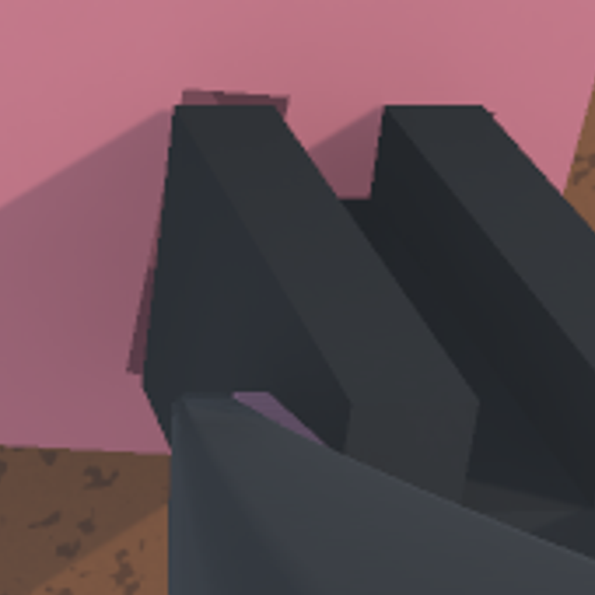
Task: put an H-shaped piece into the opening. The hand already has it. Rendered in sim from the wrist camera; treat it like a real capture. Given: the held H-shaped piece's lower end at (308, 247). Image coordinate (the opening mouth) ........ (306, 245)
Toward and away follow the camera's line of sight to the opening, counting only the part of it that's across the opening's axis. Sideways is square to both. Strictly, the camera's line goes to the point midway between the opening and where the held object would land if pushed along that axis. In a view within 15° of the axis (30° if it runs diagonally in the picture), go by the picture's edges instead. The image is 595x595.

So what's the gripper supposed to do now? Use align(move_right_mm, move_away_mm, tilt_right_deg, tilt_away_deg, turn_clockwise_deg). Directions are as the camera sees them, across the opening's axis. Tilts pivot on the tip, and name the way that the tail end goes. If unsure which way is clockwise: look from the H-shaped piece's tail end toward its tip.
align(0.0, 0.0, -1, 0, 4)
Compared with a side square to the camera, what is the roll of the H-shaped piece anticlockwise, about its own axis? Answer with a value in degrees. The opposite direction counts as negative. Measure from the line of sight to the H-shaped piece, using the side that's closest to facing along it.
-36
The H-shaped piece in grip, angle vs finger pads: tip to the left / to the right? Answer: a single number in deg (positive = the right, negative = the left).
-1
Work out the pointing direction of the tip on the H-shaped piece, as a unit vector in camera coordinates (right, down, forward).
[-0.12, -0.43, 0.90]
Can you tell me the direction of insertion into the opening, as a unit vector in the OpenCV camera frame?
[-0.10, -0.44, 0.89]
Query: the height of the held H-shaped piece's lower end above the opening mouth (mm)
0.4
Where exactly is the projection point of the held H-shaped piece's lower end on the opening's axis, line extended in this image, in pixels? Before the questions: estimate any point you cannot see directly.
(308, 247)
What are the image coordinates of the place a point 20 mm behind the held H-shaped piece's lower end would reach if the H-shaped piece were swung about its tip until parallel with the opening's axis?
(391, 386)
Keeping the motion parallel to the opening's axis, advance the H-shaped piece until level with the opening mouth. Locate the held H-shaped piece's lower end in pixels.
(307, 245)
